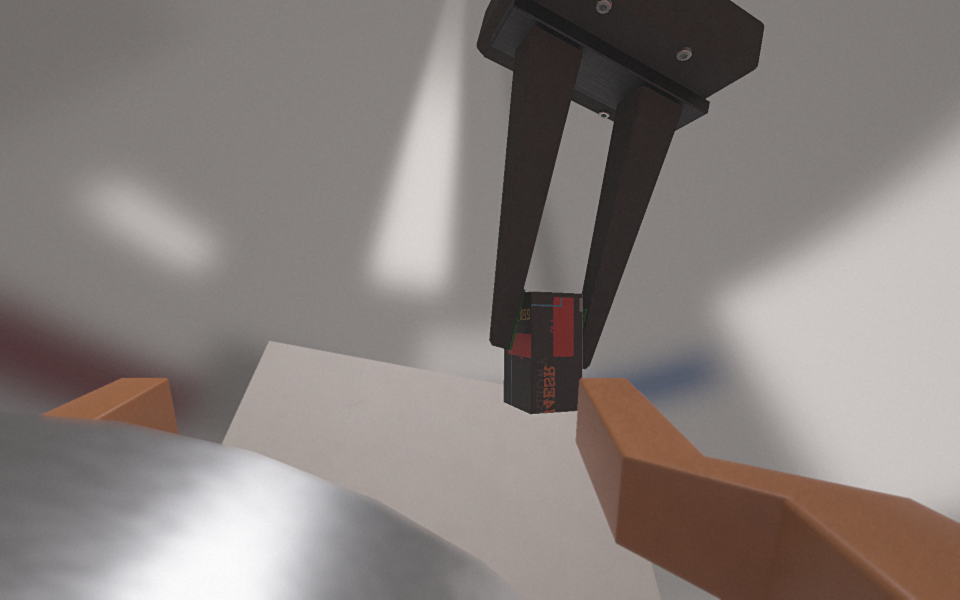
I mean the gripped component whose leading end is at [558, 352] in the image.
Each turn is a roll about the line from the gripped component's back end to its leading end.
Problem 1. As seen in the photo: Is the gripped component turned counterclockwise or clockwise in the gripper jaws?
counterclockwise
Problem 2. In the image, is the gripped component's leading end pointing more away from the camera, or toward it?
toward
